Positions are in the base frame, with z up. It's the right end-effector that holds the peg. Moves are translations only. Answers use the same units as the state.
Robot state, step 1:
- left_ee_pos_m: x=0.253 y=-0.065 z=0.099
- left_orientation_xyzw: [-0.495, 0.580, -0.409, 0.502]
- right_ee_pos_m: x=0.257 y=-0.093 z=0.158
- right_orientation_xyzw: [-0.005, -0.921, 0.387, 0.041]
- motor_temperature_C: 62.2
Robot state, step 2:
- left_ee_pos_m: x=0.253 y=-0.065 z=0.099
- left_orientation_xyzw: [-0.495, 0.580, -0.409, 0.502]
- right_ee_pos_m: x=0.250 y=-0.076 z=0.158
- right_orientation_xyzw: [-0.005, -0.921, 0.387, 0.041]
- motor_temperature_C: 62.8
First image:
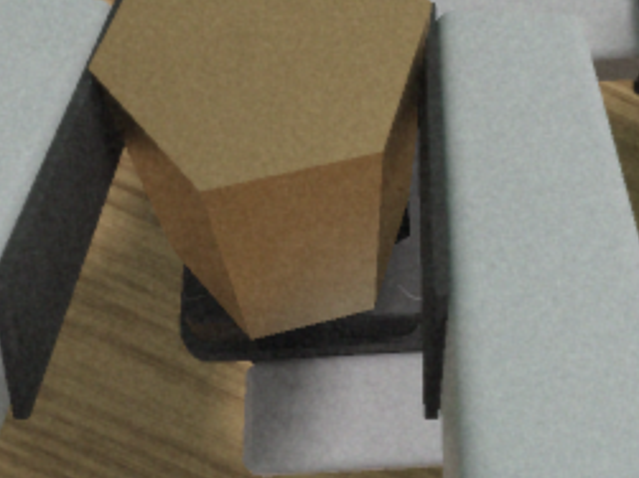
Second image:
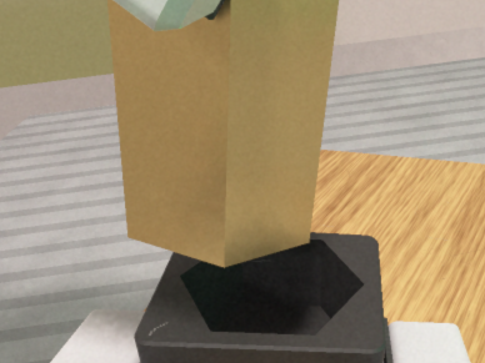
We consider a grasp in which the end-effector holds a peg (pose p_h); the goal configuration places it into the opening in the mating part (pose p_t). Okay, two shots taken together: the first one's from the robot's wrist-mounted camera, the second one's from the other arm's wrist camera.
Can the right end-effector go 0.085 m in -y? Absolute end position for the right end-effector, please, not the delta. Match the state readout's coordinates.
x=0.250 y=-0.161 z=0.158
